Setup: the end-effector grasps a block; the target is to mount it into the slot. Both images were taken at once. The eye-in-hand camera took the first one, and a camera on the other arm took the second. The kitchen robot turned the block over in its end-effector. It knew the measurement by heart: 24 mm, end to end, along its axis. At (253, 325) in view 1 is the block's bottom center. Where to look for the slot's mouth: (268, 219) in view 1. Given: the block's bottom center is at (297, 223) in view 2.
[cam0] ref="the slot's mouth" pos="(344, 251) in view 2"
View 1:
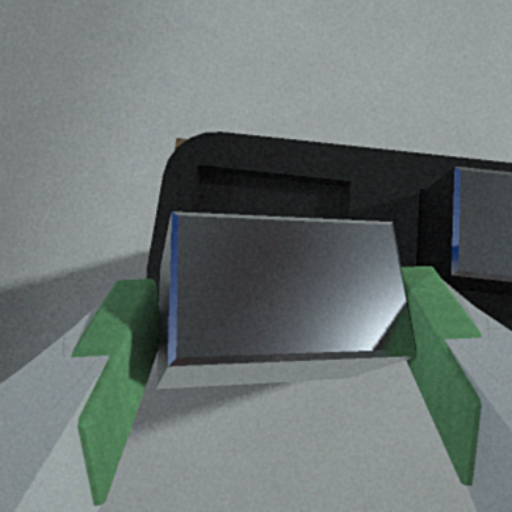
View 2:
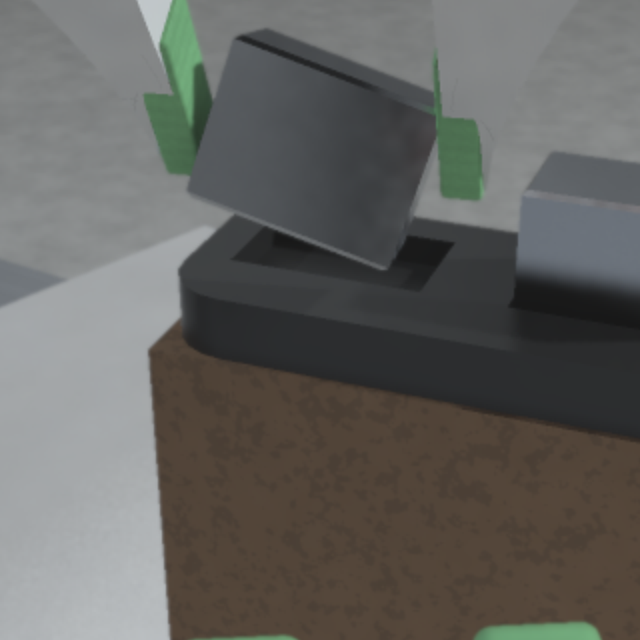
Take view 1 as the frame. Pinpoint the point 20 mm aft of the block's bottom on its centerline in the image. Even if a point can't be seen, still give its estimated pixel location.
(288, 291)

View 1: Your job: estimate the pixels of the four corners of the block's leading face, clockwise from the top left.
(164, 275), (328, 277), (341, 374), (161, 383)

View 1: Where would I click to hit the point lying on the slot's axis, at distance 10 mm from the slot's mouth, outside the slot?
(267, 209)

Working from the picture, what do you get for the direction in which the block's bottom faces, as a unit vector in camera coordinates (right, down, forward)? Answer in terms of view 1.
[-0.28, 0.44, 0.85]

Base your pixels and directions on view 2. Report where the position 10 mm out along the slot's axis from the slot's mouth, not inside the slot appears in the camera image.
(345, 194)

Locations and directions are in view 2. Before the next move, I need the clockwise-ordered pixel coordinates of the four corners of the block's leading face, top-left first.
(190, 197), (218, 179), (396, 247), (382, 270)

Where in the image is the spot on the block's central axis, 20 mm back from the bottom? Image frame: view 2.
(340, 95)

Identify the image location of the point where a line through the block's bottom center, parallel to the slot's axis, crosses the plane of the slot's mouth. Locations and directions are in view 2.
(298, 304)

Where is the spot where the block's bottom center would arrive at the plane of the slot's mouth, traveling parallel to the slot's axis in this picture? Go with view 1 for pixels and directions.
(256, 323)

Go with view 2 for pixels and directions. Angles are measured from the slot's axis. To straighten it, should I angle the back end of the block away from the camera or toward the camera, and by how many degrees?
Toward the camera, 10 degrees

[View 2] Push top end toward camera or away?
toward

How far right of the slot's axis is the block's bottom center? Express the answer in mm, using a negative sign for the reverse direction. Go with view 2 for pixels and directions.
-7.4

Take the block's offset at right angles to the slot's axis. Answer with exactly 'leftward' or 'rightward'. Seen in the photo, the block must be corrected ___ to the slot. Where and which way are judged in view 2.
rightward

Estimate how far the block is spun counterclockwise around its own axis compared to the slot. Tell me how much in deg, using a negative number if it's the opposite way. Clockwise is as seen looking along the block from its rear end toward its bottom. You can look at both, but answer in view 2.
9

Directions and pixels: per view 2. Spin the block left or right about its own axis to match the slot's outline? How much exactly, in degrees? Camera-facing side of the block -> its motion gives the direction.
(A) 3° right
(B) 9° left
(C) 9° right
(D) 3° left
B

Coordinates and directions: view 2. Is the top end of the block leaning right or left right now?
Right

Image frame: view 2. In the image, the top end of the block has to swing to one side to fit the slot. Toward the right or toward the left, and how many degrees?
Toward the left, 19°

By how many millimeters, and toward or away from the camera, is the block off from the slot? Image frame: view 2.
19.4 mm toward the camera.

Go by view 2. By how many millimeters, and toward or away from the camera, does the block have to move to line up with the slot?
19.4 mm away from the camera.

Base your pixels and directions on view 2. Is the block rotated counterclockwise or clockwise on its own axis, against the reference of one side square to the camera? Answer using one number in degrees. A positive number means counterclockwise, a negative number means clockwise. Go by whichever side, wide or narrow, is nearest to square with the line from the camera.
-7
